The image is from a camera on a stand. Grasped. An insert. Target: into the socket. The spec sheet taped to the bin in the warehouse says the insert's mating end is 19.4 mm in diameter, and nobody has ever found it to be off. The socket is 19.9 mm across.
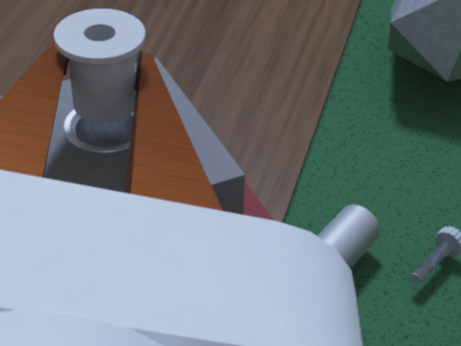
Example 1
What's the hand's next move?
It's lined up and straight, so slide it straight in.
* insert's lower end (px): [105, 103]
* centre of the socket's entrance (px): [106, 124]
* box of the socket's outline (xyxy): [74, 105, 138, 144]
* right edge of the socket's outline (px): [138, 122]
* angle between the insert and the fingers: 90°
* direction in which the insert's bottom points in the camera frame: [-0.04, 0.72, 0.69]
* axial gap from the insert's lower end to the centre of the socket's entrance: 7.9 mm
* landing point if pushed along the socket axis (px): [106, 124]
